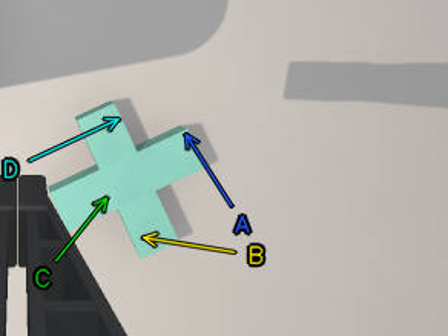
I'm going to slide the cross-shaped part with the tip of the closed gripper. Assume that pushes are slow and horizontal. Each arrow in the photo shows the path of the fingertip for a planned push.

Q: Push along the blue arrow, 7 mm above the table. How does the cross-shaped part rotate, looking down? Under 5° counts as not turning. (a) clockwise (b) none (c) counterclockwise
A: c
